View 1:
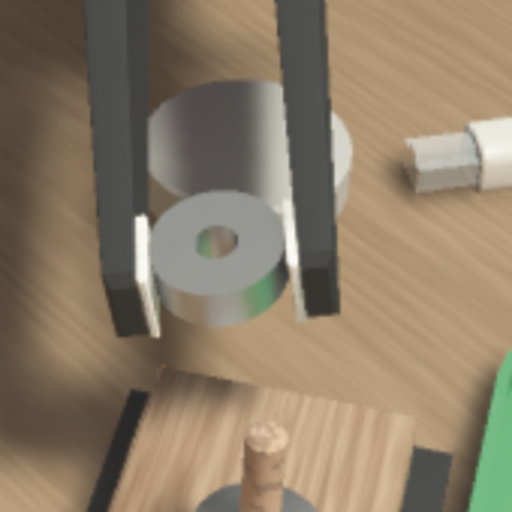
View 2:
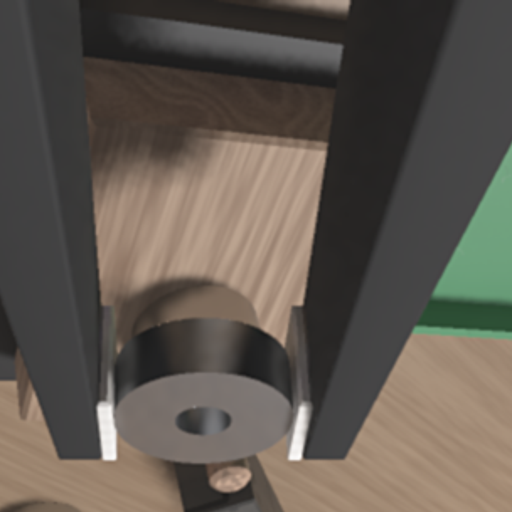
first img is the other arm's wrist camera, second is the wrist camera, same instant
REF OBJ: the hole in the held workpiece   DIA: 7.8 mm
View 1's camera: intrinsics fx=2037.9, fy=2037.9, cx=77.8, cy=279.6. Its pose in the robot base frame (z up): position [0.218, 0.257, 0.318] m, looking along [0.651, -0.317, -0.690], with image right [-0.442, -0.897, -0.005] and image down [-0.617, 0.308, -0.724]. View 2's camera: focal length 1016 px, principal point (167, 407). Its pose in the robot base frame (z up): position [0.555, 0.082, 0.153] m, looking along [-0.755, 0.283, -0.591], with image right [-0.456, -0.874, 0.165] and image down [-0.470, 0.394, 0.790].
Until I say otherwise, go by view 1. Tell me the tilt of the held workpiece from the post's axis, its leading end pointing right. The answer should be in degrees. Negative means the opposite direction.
9

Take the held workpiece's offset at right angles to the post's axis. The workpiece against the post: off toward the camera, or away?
away

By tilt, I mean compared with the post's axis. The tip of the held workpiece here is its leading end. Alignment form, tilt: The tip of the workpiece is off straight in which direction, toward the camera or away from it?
The tip is off straight by 7° away from the camera.
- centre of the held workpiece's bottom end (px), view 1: (222, 274)
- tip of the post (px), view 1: (266, 432)
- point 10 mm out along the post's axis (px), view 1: (270, 392)
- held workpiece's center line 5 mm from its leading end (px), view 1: (218, 256)
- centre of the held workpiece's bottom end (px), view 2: (202, 367)
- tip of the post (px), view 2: (231, 483)
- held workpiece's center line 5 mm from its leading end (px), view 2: (202, 397)
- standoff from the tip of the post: 2.5 mm
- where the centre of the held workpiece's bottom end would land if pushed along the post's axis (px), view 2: (198, 353)
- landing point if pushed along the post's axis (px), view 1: (221, 284)

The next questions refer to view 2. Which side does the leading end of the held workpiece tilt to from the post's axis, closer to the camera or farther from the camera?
closer

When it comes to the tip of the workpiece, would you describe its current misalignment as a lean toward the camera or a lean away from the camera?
Toward
